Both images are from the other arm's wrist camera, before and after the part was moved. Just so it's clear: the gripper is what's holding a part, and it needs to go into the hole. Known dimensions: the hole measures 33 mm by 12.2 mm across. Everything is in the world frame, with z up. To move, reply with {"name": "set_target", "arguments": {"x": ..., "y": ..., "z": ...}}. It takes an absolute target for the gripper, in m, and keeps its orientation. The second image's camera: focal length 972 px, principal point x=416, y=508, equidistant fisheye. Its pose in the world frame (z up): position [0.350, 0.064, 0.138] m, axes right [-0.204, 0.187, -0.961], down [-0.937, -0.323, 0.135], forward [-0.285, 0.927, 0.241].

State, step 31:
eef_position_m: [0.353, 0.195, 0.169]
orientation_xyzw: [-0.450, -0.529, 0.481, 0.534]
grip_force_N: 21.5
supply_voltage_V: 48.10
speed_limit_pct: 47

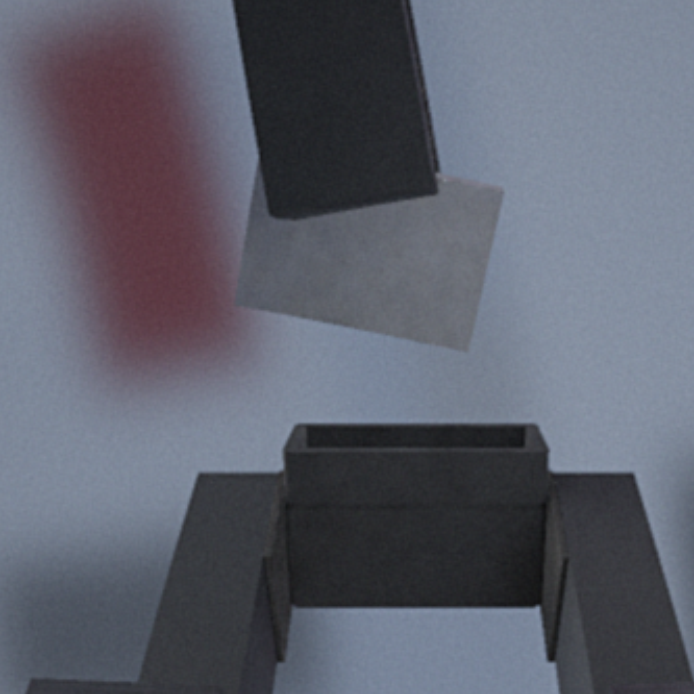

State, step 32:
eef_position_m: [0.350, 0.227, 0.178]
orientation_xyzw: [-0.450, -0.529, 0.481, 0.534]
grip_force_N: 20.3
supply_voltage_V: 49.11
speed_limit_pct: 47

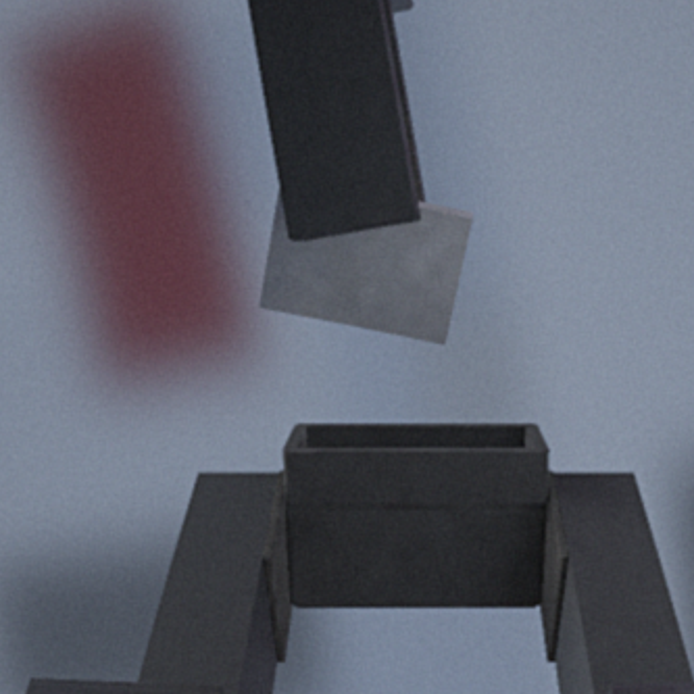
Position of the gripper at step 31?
[0.353, 0.195, 0.169]
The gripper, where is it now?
[0.350, 0.227, 0.178]
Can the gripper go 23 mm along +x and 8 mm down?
{"name": "set_target", "arguments": {"x": 0.373, "y": 0.227, "z": 0.170}}
